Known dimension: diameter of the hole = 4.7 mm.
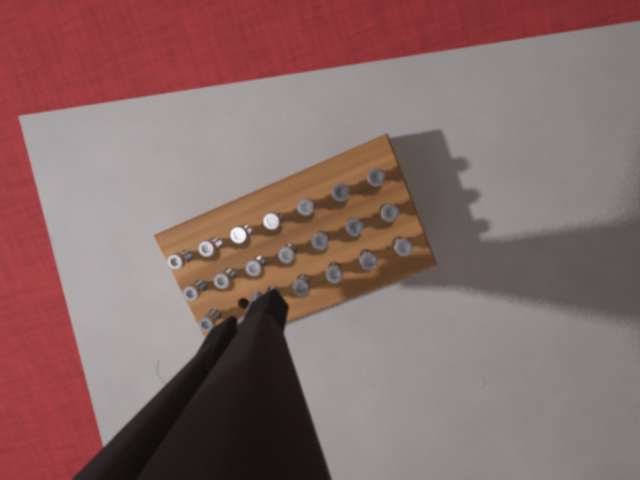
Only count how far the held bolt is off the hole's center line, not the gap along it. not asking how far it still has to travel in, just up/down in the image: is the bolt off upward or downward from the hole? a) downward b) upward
b
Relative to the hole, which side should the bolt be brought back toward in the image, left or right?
Left
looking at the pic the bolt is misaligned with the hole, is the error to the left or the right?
to the right
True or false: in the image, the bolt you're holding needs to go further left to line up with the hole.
True
